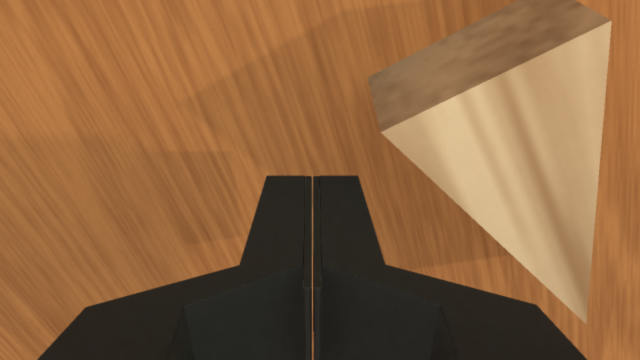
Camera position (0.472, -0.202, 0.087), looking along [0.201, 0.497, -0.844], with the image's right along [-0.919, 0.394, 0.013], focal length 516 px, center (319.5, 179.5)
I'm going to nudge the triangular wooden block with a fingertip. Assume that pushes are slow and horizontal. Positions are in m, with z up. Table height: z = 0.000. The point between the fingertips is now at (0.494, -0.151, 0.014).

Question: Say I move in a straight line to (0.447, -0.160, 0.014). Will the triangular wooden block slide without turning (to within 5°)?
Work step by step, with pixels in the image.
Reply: The push goes from (312, 224) to (580, 78).
In the image, it goes mostly right.
The center of mass is at (506, 145). Projected to the push's height, it's at (514, 157).
The push's line passes above the center of mass.
Pushing right, above the center of mass, turns it clockwise.
Answer: No
